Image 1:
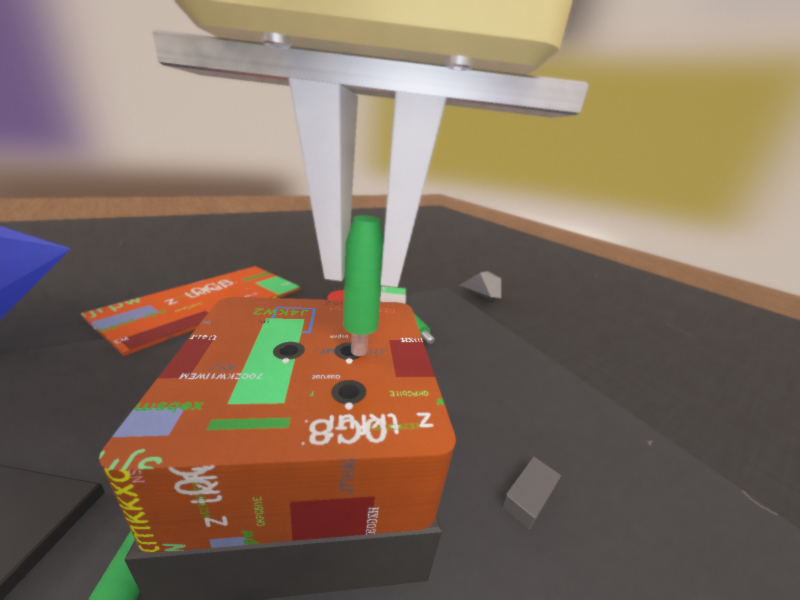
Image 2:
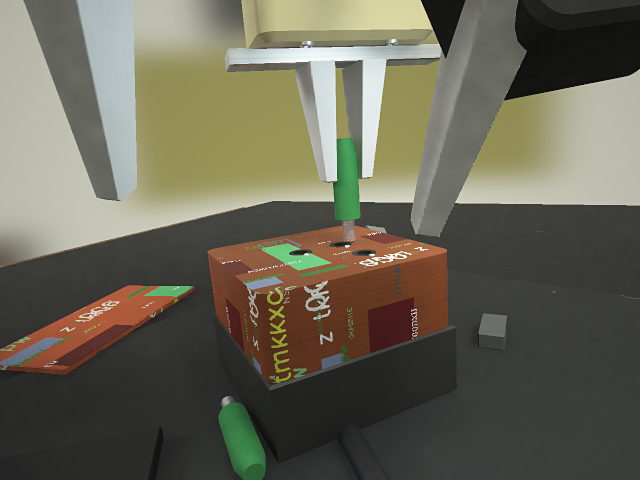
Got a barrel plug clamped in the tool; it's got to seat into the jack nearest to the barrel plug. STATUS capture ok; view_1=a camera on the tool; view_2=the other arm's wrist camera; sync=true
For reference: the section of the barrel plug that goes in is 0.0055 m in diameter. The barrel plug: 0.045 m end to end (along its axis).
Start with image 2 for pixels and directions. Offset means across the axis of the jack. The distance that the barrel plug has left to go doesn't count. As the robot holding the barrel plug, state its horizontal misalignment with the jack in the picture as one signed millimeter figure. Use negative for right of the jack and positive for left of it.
-4 mm
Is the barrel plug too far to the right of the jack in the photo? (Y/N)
Y
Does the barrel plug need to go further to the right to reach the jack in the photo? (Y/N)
N
